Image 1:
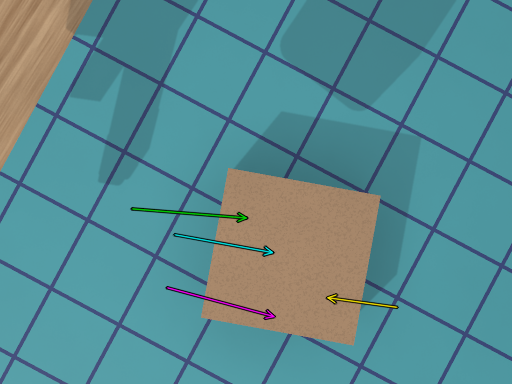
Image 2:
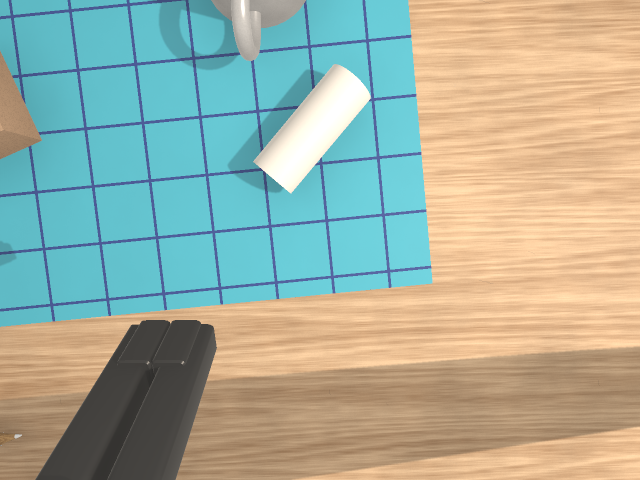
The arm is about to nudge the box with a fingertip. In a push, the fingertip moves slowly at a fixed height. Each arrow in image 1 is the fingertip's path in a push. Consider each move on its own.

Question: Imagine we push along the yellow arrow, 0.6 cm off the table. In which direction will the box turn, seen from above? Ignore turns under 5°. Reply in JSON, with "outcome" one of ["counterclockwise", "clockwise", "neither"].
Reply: {"outcome": "clockwise"}

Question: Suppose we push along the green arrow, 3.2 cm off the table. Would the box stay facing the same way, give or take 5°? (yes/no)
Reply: no
